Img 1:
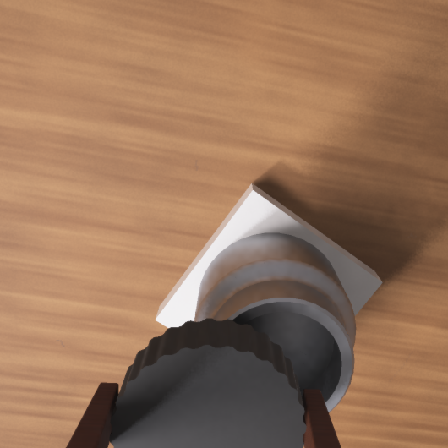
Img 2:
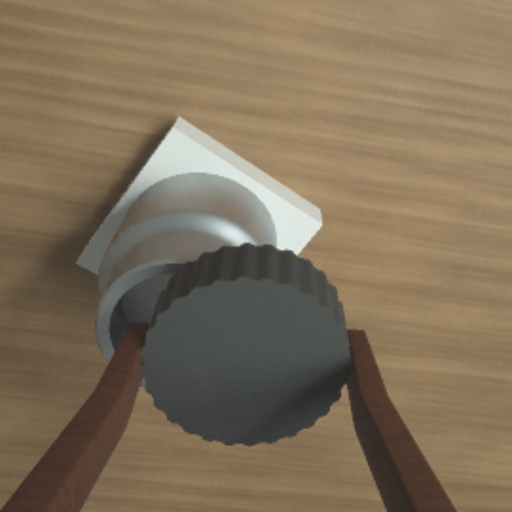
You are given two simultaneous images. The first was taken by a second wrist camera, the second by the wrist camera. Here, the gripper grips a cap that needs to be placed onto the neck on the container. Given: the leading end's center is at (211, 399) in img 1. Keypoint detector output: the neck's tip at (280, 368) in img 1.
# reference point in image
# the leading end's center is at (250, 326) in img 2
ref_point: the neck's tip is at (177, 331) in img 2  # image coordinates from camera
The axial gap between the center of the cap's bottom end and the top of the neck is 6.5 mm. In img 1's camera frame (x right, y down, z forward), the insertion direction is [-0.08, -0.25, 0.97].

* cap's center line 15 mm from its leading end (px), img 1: (209, 429)
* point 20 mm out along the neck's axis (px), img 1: (286, 405)
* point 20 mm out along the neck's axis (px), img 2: (166, 379)
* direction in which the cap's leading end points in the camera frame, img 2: [-0.07, -0.33, 0.94]
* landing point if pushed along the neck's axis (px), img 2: (251, 312)
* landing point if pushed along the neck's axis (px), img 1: (212, 387)

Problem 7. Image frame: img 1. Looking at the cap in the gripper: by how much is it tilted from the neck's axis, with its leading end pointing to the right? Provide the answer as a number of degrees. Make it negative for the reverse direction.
0

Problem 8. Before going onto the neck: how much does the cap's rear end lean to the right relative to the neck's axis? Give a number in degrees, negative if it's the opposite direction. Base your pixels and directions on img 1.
0

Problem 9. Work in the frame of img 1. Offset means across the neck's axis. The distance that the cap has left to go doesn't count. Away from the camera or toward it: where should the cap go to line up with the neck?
Toward it

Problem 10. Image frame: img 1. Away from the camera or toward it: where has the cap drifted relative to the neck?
Away from it

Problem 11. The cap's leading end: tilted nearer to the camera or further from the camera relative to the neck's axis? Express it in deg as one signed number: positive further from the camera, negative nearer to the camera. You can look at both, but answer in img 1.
1
